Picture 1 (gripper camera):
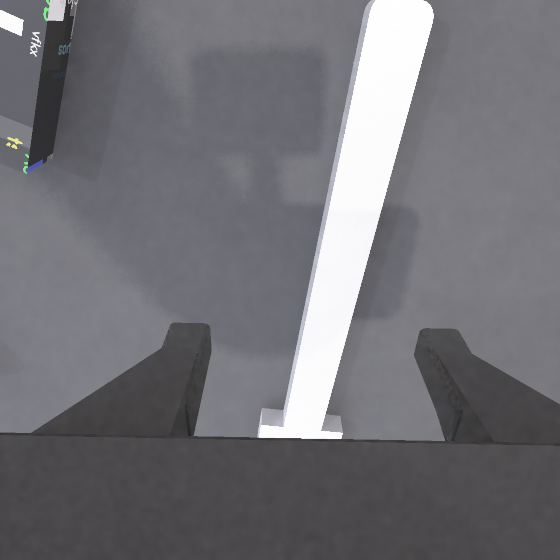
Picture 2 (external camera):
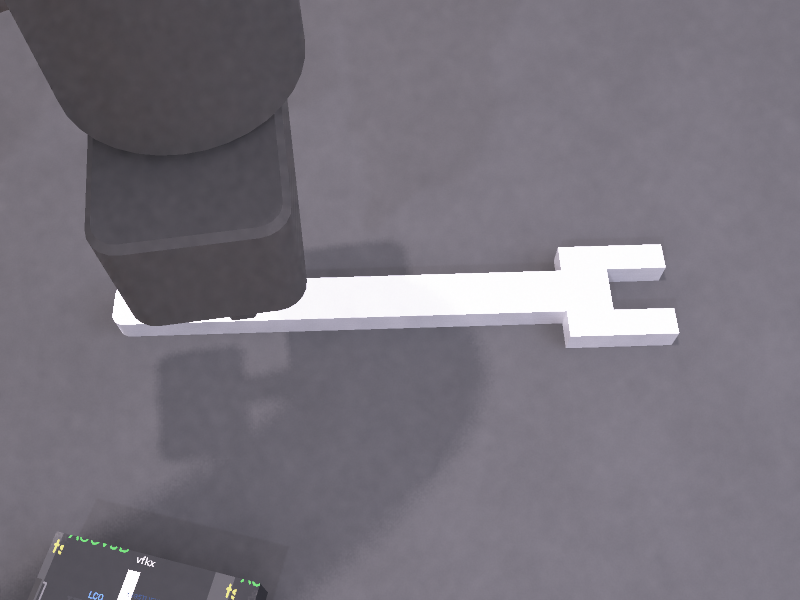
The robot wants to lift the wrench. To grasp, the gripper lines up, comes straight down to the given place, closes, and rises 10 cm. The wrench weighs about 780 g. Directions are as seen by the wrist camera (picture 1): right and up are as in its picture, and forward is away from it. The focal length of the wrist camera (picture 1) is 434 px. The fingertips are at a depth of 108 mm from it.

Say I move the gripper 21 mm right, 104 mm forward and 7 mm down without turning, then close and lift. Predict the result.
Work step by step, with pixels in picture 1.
Open fingertips: (287, 323) and (391, 326)
Their height above the table: 25 mm
Way in: clear.
Between the pads: nothing. They close 12 mm short of it.
Answer: The fingers miss it, and close on air.
